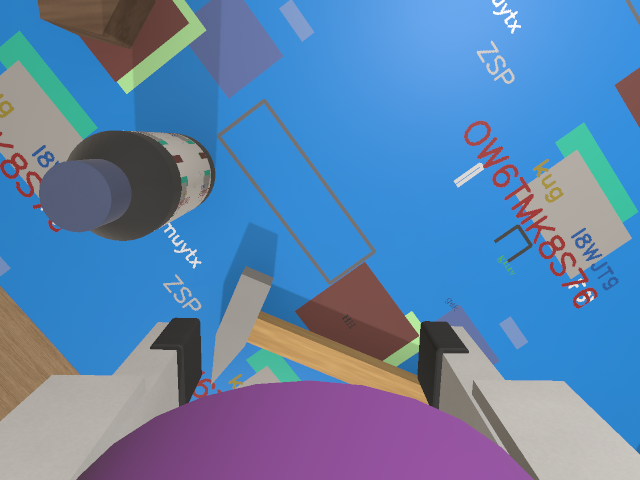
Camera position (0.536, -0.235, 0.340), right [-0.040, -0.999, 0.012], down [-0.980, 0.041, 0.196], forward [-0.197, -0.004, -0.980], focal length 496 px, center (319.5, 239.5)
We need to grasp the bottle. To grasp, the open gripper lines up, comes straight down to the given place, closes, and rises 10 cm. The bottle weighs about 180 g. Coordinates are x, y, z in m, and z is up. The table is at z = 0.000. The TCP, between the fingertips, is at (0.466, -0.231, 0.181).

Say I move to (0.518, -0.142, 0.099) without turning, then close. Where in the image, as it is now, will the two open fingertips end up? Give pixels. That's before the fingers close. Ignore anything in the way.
(43, 184) and (197, 187)

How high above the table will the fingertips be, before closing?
0.099 m

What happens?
It's held firmly, and lifts cleanly.
